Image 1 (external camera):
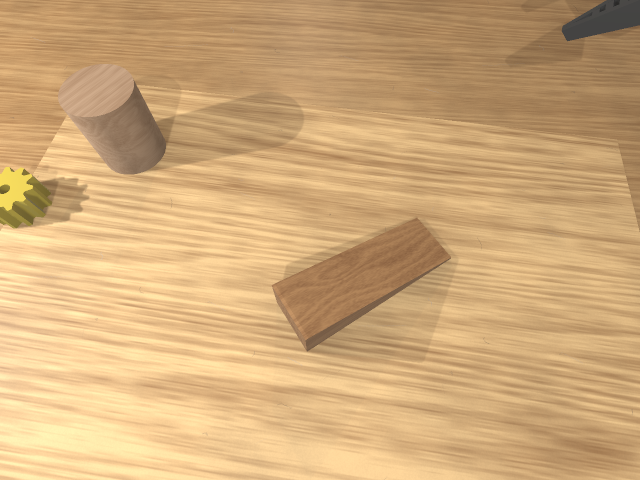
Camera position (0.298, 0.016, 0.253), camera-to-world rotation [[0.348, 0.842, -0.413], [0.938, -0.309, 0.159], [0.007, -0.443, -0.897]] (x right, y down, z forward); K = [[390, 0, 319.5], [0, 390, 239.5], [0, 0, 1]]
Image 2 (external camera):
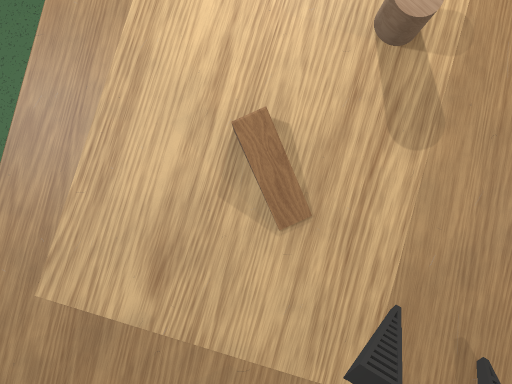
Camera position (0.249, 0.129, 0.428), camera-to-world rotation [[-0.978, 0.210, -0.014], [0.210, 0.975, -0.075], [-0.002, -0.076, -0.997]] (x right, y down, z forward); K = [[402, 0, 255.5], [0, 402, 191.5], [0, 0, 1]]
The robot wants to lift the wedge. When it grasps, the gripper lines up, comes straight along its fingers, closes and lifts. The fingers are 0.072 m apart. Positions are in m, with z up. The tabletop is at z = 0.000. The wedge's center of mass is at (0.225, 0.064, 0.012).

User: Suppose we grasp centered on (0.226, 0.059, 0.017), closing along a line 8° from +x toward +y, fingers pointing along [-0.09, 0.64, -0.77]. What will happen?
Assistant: It's held firmly, and lifts cleanly.
